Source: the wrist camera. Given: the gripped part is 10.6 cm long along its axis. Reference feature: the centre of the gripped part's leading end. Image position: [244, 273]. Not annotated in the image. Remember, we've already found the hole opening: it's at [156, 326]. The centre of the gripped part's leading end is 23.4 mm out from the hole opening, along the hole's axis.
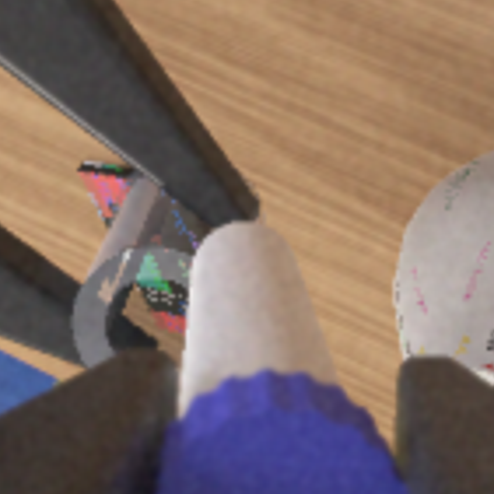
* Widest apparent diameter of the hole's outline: 103 px
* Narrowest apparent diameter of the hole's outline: 95 px
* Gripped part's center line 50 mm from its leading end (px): [255, 354]
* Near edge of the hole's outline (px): [168, 279]
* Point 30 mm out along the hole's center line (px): [128, 409]
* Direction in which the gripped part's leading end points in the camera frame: [-0.09, -0.11, 0.99]
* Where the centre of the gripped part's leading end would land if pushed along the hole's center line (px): [255, 220]
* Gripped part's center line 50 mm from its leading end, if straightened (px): [212, 437]
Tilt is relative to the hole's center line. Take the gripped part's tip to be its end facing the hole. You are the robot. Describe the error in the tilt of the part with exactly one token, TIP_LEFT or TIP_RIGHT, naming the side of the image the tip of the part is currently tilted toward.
TIP_LEFT
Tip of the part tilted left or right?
Left
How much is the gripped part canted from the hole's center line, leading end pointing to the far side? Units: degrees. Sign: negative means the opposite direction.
+11
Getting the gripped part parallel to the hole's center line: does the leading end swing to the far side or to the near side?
Near side
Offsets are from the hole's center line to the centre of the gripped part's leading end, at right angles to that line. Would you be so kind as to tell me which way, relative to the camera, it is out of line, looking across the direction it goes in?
Toward the camera
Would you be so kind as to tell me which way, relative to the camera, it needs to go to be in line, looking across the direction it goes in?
Away from the camera
